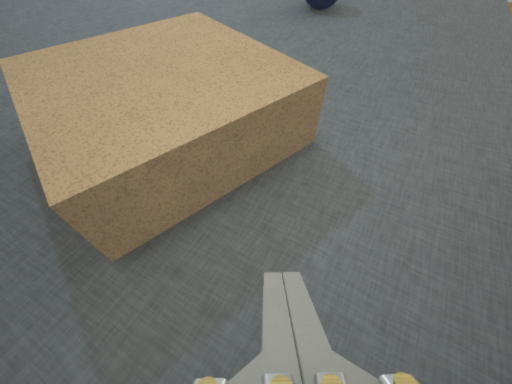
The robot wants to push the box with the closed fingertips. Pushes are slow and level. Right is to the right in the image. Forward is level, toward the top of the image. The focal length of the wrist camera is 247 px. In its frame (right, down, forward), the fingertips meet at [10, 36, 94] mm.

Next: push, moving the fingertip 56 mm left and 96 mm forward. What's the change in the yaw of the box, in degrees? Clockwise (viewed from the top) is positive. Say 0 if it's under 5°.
0

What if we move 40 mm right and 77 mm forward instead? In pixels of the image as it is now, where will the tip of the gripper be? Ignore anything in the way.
[343, 149]

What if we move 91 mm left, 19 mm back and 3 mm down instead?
[19, 343]

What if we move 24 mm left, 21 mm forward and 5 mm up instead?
[222, 231]

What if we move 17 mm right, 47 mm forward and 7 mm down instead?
[308, 197]
